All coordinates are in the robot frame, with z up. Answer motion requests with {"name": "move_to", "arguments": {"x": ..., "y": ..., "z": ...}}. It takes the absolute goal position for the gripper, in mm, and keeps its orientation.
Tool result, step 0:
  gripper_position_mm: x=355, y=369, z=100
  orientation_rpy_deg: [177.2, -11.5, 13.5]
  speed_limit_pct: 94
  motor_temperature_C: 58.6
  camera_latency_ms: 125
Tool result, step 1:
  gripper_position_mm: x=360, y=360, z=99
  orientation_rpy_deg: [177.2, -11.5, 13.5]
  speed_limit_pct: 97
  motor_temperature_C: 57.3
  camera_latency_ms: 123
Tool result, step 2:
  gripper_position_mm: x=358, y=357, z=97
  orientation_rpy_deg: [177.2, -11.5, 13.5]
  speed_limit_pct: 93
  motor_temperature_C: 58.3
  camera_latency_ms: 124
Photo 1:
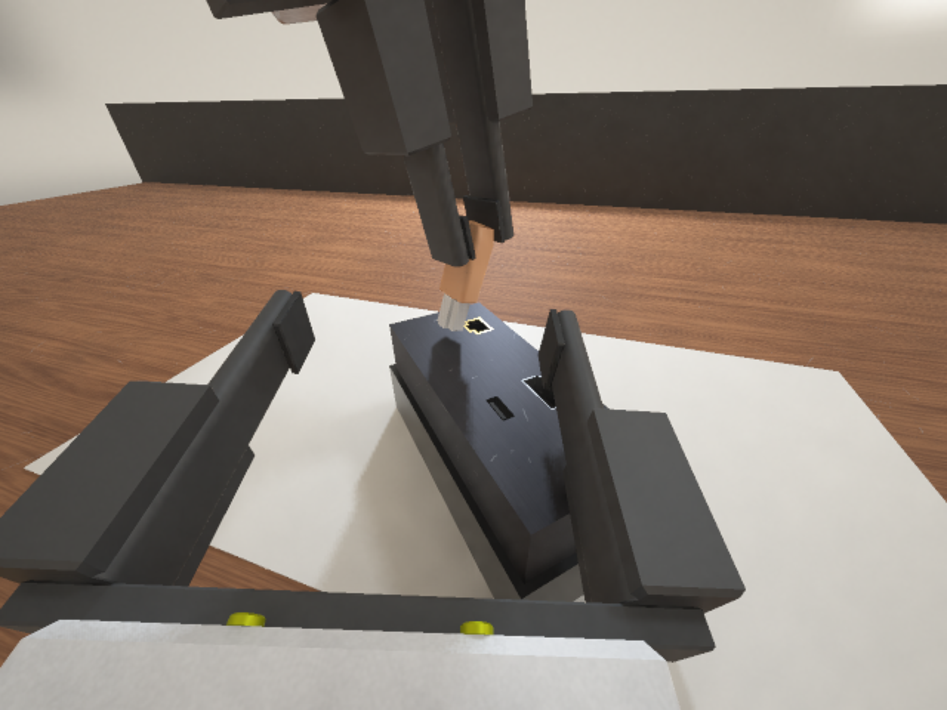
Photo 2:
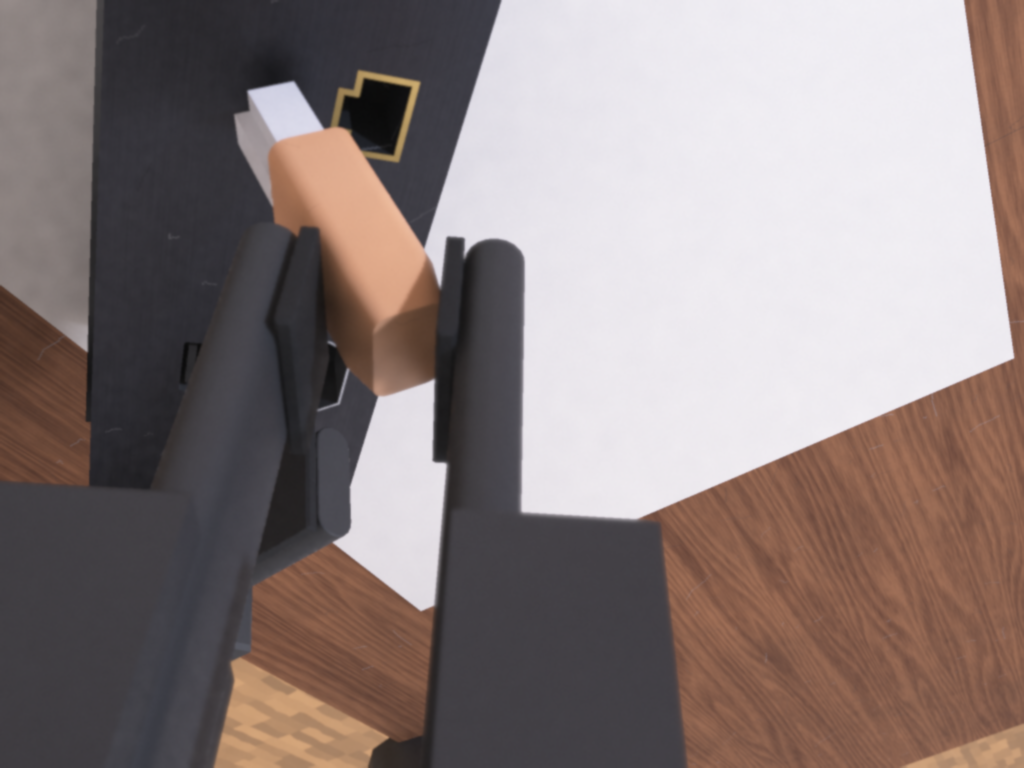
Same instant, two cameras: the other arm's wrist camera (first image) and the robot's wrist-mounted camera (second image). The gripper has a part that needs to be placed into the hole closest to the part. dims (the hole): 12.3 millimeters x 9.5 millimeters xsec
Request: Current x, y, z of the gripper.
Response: x=358, y=357, z=97
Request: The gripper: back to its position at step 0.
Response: {"name": "move_to", "arguments": {"x": 355, "y": 369, "z": 100}}
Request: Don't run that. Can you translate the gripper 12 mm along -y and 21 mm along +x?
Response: {"name": "move_to", "arguments": {"x": 379, "y": 345, "z": 97}}
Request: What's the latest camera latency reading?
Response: 124 ms
